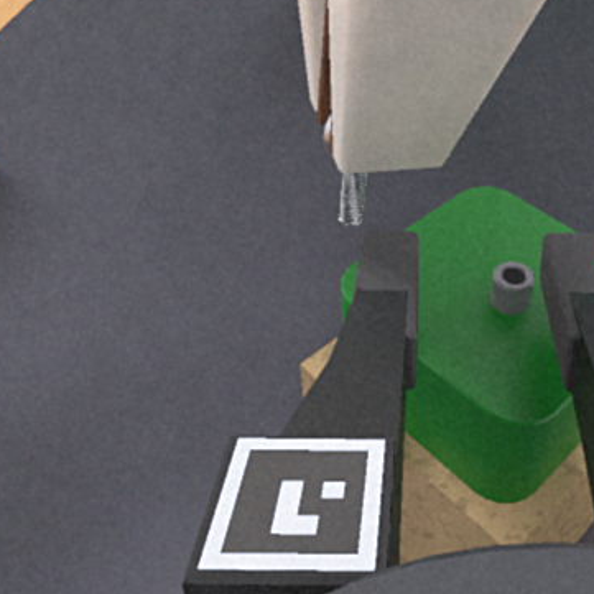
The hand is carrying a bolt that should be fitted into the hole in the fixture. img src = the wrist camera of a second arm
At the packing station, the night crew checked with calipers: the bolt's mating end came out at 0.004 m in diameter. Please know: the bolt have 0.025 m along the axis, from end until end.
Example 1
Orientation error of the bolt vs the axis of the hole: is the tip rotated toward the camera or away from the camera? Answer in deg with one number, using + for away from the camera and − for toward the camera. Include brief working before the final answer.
Tip at (350, 219)
10 mm back along its center line: (355, 173)
If it were straight, that would be at (349, 173)
The difference has a component of 1.1 px away from the camera
At about 3.79 px/mm, that's 1.1 / 3.79 = 0.3 mm
Its upper end leans asin(0.3 / 10) = 2° that way, so its tip points toward the camera
Answer: -2
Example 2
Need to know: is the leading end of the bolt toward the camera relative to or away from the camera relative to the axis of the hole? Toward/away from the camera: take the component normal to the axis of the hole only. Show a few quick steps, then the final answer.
Tip at (350, 219), hole at (514, 275)
Gap along the axis ≈ 12.7 mm
Pushed straight in, it lands at (351, 271)
Its miss has a component of 8.8 px toward the camera
Scale that way ≈ 3.85 px/mm
Offset = 8.8 / 3.85 = 2.3 mm
Answer: Toward
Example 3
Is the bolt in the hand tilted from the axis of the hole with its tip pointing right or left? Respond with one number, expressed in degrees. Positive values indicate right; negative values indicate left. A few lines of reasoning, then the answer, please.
Tip at (350, 219)
10 mm back along its center line: (355, 173)
If it were straight, that would be at (349, 173)
The difference has a component of 5.3 px right
At about 6.07 px/mm, that's 5.3 / 6.07 = 0.9 mm
Its upper end leans asin(0.9 / 10) = 5° that way, so its tip points left
Answer: -5
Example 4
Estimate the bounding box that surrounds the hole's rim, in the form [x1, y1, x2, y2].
[502, 266, 526, 283]
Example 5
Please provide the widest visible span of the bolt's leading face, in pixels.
23 px
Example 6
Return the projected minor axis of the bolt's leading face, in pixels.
15 px
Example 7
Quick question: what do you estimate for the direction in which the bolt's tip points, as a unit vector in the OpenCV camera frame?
[-0.14, 0.77, 0.63]
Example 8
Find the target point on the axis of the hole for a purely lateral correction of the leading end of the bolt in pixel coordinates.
(523, 223)
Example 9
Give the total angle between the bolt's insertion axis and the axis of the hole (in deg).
5 degrees
